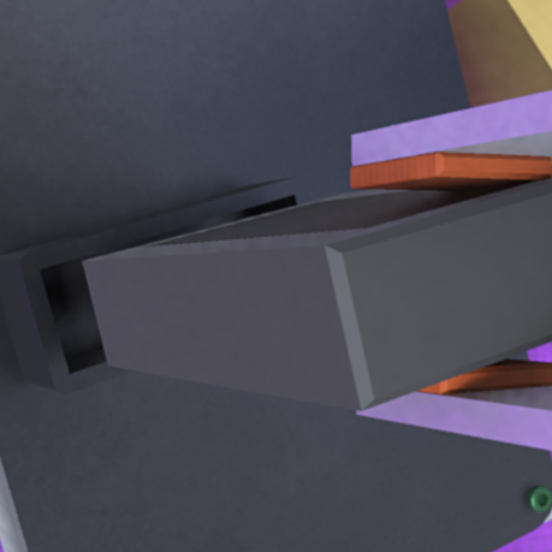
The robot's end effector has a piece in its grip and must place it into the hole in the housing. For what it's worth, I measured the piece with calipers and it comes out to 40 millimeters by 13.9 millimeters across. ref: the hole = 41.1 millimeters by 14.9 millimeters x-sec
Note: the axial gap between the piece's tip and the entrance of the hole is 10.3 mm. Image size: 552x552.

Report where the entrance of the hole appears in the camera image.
(187, 279)
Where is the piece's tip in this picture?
(229, 275)
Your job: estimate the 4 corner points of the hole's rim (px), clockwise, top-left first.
(39, 269), (294, 194), (318, 288), (69, 374)
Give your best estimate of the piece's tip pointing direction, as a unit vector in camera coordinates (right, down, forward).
[-0.46, 0.00, 0.89]
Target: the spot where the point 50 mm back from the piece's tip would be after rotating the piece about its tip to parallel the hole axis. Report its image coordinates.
(452, 270)
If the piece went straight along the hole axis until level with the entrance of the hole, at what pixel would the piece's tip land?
(197, 275)
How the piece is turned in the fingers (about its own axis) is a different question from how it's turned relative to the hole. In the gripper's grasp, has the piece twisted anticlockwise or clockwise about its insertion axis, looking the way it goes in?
Anticlockwise
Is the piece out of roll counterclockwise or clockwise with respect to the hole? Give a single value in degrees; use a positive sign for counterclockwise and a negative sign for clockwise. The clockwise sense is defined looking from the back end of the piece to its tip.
-2.0
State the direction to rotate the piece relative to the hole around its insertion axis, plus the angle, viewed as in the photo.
counterclockwise, 2.0°
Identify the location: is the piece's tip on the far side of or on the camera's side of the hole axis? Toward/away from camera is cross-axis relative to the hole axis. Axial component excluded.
far side
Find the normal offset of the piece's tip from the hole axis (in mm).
1.7 mm
